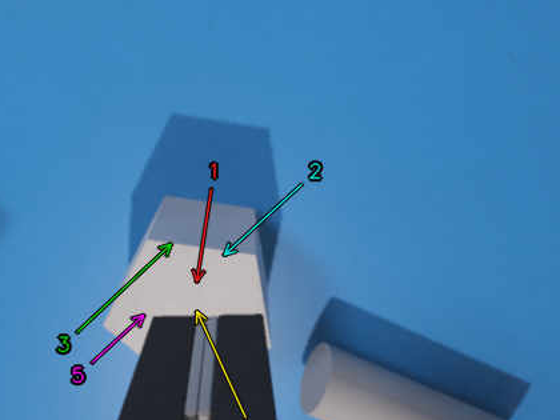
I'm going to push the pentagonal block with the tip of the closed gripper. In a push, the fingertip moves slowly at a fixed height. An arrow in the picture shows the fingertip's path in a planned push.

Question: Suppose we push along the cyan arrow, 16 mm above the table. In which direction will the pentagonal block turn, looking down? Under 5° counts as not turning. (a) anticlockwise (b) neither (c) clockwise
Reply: b
